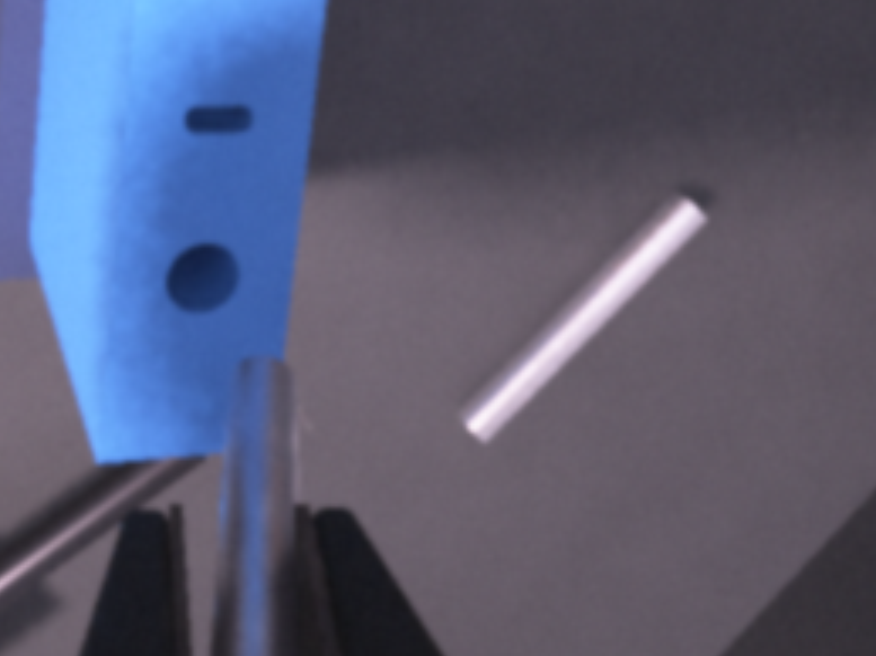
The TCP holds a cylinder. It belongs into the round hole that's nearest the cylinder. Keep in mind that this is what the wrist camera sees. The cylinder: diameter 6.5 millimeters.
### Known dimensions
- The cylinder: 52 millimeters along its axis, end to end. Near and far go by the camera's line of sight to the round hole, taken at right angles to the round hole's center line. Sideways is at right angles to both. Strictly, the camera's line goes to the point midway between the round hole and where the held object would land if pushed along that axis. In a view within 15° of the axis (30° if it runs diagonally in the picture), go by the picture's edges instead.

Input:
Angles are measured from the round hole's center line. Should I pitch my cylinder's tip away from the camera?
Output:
No.
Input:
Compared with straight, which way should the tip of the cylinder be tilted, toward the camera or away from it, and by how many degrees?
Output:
Toward the camera, 10°
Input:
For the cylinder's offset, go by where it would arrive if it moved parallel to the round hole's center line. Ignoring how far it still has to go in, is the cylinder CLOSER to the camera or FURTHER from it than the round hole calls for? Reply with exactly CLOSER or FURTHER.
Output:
FURTHER
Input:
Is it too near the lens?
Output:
No
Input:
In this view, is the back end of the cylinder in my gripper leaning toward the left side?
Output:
Yes
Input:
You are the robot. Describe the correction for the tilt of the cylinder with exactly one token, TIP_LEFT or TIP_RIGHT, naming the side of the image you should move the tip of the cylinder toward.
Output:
TIP_LEFT
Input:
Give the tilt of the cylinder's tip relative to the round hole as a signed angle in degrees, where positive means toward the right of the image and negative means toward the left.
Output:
+17°
